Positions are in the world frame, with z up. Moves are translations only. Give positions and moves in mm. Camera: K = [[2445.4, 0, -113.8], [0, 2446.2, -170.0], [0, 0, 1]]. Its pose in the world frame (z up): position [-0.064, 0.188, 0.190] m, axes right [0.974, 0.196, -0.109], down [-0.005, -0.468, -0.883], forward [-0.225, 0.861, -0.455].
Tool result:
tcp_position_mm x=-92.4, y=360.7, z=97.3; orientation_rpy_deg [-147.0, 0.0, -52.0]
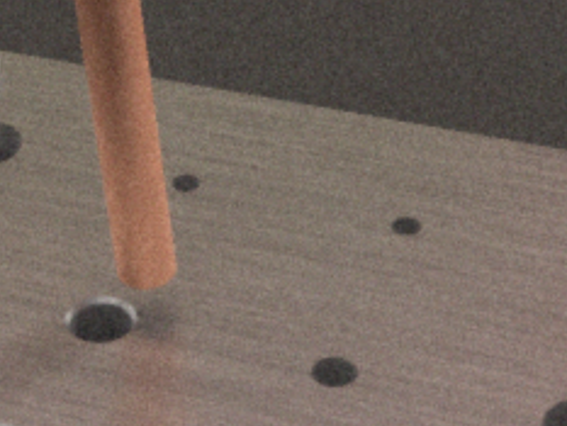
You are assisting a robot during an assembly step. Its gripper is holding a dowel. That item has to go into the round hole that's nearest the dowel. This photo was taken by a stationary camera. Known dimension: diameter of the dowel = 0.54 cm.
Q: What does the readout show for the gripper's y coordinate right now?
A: 360.7
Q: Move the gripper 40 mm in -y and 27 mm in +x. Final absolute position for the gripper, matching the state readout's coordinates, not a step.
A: x=-65.4, y=320.7, z=97.3
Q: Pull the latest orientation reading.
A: [-147.0, 0.0, -52.0]
